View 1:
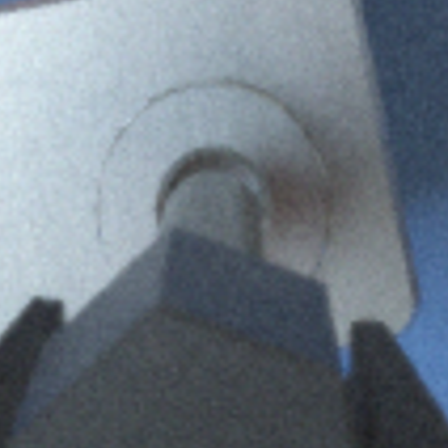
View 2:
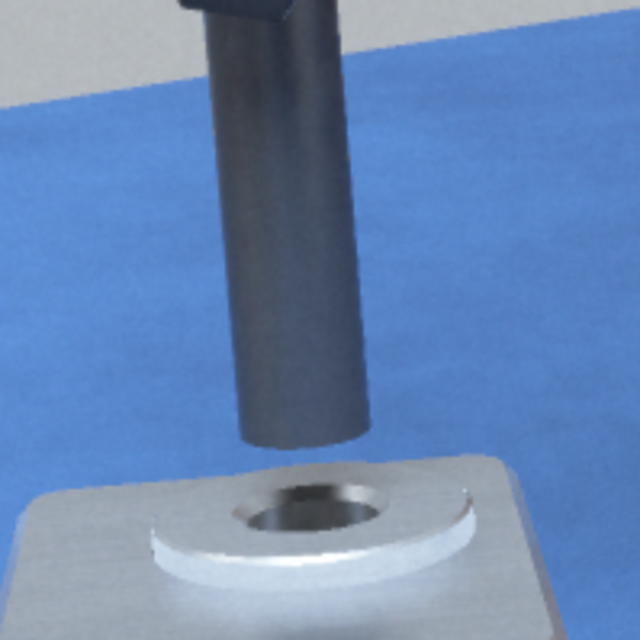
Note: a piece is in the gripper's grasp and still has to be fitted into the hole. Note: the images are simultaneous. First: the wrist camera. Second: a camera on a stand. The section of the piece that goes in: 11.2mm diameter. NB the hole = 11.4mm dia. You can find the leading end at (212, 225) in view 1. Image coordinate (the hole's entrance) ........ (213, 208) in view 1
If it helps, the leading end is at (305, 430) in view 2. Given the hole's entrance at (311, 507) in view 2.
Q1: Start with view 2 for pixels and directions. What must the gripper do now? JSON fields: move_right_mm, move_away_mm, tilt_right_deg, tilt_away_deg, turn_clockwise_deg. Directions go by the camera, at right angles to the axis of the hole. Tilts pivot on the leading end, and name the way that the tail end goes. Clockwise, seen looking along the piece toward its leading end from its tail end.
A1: {"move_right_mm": 0.0, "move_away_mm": 0.0, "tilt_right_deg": 0, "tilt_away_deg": 0, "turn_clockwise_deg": 0}
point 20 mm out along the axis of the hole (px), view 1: (210, 263)
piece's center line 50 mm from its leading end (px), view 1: (200, 423)
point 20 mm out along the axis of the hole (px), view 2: (292, 278)
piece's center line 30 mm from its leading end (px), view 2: (276, 81)
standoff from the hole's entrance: 6.8 mm
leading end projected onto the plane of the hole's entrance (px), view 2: (311, 507)
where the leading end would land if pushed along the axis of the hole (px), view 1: (213, 208)

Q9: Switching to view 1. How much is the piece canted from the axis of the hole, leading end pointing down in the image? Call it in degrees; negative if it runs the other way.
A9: 0
